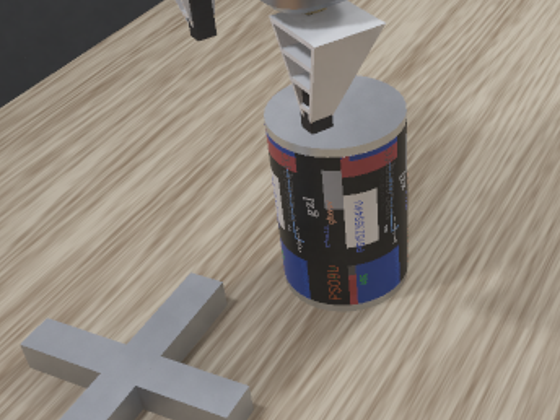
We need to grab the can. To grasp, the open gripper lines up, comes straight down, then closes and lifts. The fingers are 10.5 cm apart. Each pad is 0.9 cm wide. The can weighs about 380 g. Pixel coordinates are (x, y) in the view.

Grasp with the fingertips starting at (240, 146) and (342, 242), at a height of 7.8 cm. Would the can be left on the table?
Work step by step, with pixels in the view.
Way in: clear.
The fingers overlap it by 3.2 cm from their tips.
They meet a corner or a slope.
That's too steep for friction to hold.
Answer: Yes
